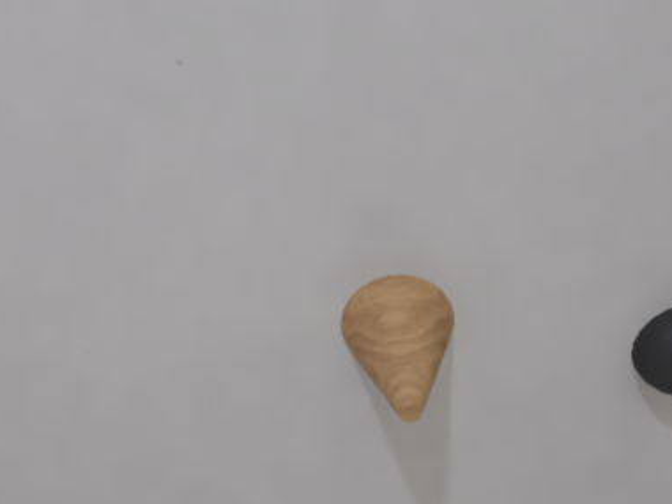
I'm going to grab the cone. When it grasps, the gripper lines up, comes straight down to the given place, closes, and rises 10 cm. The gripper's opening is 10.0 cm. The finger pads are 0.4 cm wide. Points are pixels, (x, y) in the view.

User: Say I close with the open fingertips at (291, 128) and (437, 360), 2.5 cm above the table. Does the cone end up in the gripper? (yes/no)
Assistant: no
